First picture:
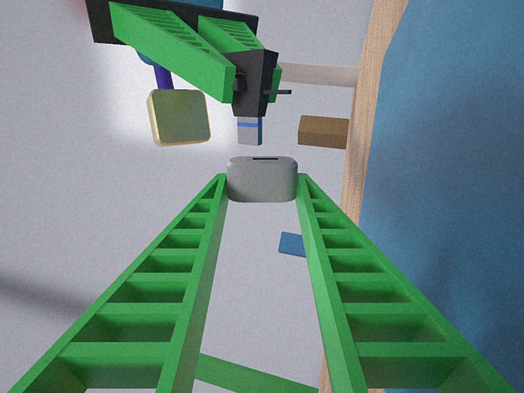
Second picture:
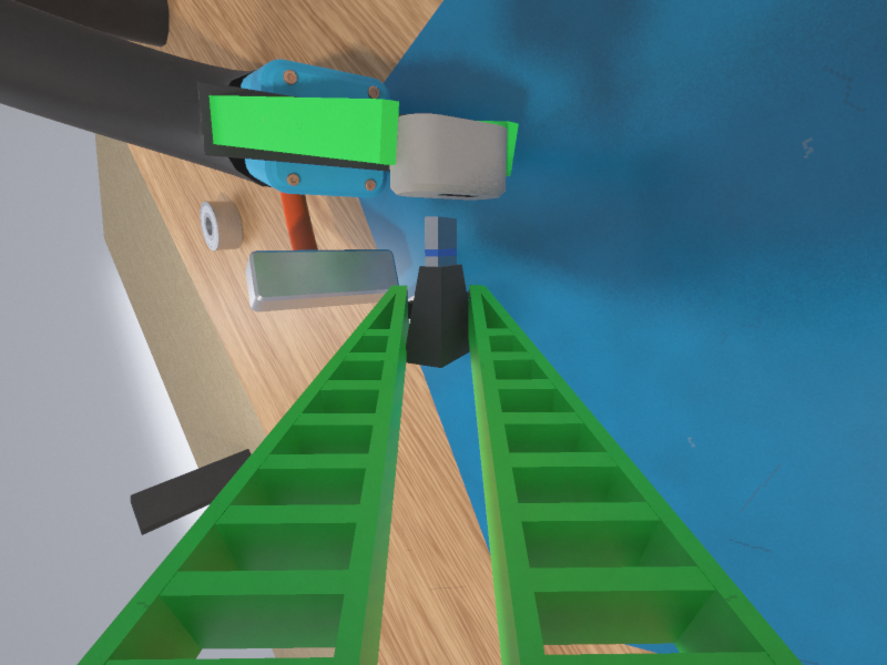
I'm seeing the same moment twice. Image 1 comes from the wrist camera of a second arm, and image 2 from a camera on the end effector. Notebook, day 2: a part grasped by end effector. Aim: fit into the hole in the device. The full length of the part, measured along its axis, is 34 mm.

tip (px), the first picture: (249, 144)
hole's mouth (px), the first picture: (265, 158)
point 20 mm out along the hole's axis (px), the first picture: (265, 109)
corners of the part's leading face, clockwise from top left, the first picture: (238, 143), (242, 142), (261, 144), (257, 146)
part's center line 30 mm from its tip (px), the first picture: (248, 66)
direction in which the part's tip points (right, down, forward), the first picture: [0.00, 0.93, 0.37]
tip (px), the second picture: (441, 217)
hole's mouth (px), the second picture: (458, 195)
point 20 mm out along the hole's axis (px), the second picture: (457, 275)
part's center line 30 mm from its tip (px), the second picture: (441, 338)
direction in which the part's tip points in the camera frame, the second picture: [0.00, -0.98, -0.21]
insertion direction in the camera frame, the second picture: [0.00, -0.98, -0.21]
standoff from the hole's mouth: 6 mm
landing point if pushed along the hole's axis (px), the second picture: (441, 193)
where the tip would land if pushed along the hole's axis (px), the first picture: (250, 157)
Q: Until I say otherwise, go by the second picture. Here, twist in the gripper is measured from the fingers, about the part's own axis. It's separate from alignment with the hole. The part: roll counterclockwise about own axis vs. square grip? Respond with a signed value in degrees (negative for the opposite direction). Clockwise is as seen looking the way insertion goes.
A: 28
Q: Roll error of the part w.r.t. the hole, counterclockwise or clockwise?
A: clockwise
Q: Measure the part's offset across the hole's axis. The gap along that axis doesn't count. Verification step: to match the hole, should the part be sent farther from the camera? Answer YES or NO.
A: YES
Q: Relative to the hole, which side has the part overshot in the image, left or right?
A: Left
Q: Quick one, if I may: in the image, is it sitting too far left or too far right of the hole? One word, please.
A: left
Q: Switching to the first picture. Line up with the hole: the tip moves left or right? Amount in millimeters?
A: right, 7 mm
